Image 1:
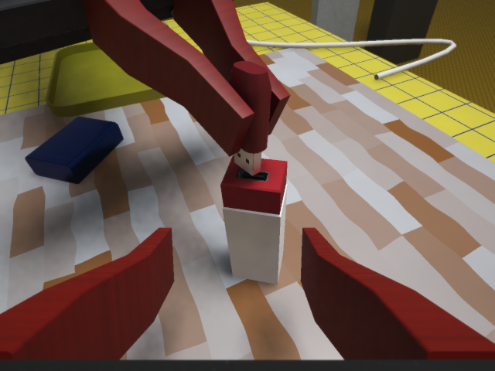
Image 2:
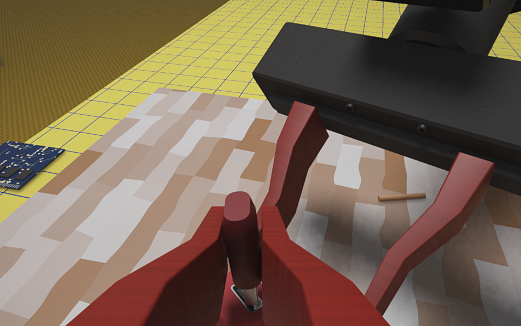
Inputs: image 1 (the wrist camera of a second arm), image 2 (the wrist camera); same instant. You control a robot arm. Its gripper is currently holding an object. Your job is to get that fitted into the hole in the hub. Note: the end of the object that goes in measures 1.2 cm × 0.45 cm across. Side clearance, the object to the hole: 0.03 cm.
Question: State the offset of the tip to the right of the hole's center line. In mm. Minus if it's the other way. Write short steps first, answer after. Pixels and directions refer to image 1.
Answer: Tip at (247, 167), hole at (252, 175)
Gap along the axis ≈ 4.7 mm
Pushed straight in, it lands at (247, 175)
Its miss has a component of 5.0 px to the left
Scale that way ≈ 2.32 px/mm
Offset = 5.0 / 2.32 = 2.2 mm
Final answer: -2.2
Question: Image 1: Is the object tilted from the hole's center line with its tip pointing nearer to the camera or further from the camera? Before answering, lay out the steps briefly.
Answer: If it were straight, the object would be seen about 50° from end-on
It's seen about 53° from end-on
Its top leans 53 - 50 = 3° further from the camera, so its tip points nearer to the camera
Final answer: Nearer
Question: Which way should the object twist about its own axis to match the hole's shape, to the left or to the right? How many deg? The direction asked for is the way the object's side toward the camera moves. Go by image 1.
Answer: Right, 37°
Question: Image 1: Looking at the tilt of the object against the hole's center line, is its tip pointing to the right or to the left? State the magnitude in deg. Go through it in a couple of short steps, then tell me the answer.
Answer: Tip at (247, 167)
30 mm back along its center line: (249, 99)
If it were straight, that would be at (243, 102)
The difference has a component of 6.2 px to the right
At about 2.82 px/mm, that's 6.2 / 2.82 = 2.2 mm
Its top leans asin(2.2 / 30) = 4° that way, so its tip points to the left
Final answer: Left, 4°
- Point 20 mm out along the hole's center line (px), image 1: (250, 136)
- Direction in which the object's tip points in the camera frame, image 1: [-0.03, 0.75, 0.67]
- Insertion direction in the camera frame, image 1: [0.04, 0.70, 0.71]
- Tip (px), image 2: (251, 290)
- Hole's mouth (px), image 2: (247, 295)
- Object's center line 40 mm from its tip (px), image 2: (237, 208)
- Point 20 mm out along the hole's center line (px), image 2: (245, 260)
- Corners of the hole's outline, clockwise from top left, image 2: (231, 287), (243, 280), (262, 304), (251, 312)
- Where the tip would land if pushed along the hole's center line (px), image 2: (251, 298)
